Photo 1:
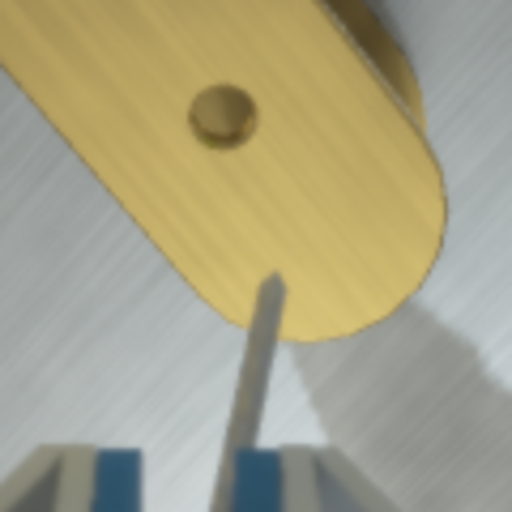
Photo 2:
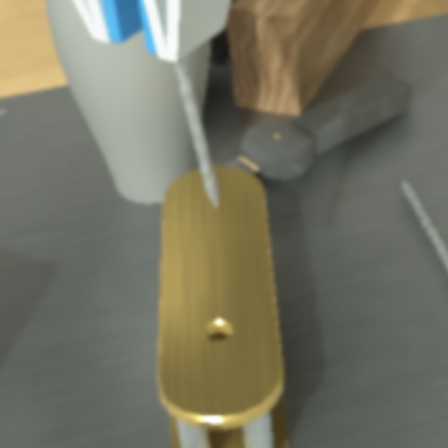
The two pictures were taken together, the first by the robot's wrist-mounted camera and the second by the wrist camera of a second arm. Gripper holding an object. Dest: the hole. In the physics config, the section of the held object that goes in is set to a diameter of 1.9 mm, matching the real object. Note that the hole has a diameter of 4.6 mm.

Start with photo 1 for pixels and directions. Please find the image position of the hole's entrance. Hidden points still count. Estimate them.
(223,117)
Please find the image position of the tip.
(276,271)
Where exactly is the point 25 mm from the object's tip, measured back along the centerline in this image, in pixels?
(236,462)
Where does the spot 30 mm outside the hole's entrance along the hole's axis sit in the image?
(228,274)
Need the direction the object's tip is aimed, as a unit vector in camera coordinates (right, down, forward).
[0.10, -0.51, 0.86]
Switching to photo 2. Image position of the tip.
(216,207)
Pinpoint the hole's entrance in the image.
(217,330)
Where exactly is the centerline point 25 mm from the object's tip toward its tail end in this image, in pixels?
(182,72)
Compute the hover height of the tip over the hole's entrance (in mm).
29.7 mm
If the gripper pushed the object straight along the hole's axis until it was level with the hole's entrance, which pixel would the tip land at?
(231,336)
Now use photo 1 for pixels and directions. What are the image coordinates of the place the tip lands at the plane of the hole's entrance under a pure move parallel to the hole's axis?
(264,117)
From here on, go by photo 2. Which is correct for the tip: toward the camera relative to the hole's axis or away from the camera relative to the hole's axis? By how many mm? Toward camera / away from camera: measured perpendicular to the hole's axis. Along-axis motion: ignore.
toward, 2.1 mm
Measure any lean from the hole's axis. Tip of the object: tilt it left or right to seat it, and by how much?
Left by 7°
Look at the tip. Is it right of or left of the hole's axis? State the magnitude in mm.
right, 2.4 mm
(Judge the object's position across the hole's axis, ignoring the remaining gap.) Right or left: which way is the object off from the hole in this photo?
It's off to the right.
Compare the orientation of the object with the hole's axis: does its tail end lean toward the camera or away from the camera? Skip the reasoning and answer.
away
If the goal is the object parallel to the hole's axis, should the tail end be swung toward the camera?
yes
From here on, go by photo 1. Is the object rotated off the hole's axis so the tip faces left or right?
right
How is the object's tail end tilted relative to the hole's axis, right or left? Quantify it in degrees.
left, 7 deg
